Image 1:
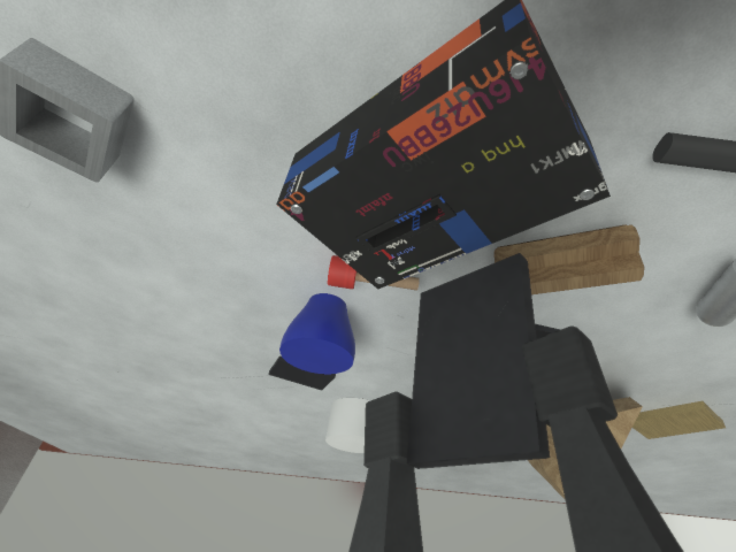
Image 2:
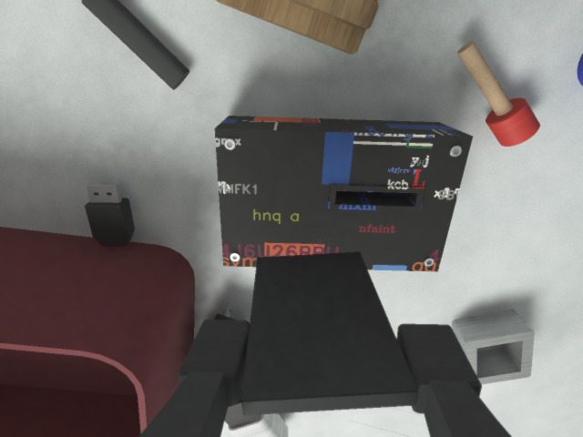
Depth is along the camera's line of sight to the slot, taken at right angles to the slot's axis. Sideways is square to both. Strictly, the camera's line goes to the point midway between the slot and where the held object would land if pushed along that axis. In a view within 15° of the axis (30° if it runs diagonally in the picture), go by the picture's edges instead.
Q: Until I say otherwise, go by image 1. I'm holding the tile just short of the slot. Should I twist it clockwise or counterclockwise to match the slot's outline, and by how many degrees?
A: Clockwise, 4 degrees.
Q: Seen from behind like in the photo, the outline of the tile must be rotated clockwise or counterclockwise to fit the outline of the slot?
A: clockwise
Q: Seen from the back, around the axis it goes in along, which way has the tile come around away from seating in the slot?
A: Counterclockwise
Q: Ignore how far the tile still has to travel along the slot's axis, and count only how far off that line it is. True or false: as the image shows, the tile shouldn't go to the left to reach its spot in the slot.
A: False
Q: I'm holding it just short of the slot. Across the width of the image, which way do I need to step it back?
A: To the left.
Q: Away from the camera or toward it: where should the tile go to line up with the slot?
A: Away from it
